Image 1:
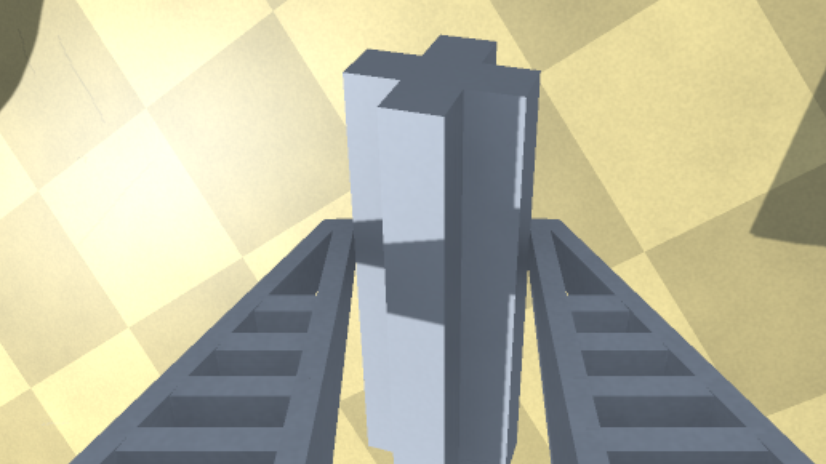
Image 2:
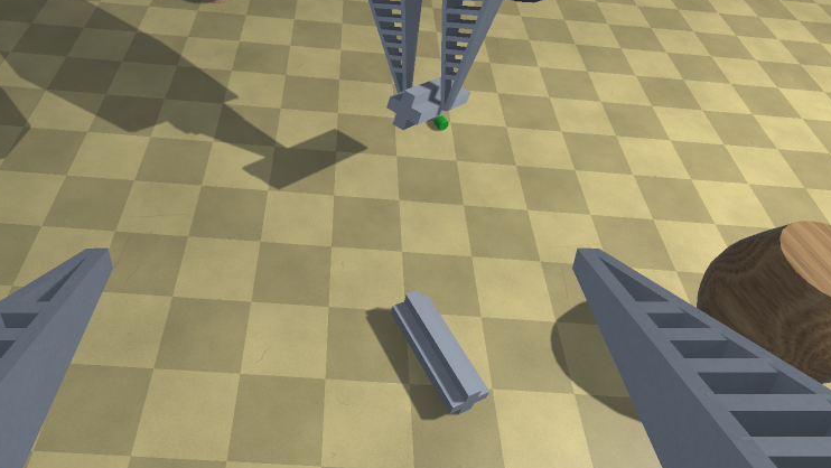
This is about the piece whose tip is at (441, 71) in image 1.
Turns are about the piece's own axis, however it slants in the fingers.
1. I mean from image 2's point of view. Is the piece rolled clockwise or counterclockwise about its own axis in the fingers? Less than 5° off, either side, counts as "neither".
clockwise

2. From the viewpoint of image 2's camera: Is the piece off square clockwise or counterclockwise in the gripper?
clockwise
